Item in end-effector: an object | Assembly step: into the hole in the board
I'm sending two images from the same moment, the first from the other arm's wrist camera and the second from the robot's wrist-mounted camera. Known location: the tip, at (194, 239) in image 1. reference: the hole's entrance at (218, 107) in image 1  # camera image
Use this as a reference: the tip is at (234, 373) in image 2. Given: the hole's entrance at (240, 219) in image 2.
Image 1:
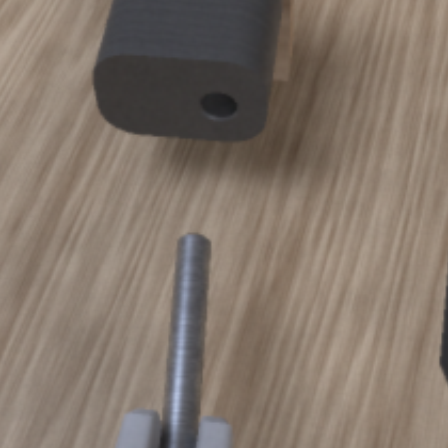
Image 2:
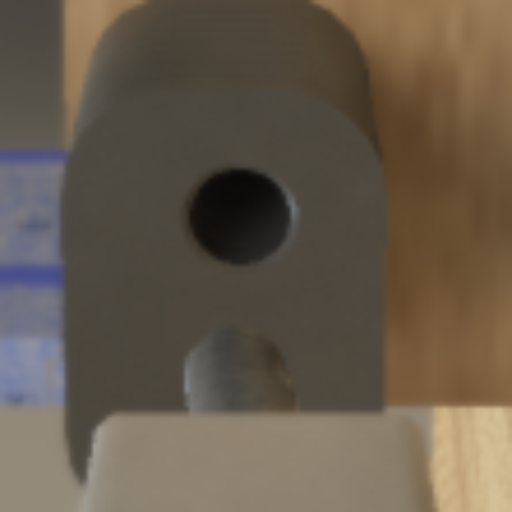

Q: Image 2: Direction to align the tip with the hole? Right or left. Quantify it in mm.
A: 0 mm
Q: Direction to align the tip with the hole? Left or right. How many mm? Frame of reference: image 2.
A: 0 mm
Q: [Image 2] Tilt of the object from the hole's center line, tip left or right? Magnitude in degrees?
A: left, 4°
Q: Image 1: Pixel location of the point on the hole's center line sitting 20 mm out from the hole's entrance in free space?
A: (205, 179)
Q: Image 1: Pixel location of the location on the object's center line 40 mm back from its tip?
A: (179, 433)
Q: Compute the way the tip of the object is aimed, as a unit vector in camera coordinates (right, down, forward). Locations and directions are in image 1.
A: [0.06, -0.87, 0.50]
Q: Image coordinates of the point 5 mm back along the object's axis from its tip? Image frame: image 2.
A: (239, 394)
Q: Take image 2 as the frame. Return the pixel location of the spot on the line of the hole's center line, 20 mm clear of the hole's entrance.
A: (238, 300)
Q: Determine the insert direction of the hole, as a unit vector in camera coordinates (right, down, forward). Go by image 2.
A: [0.00, -0.30, 0.95]
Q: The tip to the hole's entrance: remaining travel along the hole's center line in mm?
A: 35 mm
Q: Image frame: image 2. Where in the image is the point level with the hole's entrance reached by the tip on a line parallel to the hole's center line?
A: (237, 219)
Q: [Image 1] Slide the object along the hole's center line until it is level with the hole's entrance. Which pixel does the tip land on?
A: (218, 106)
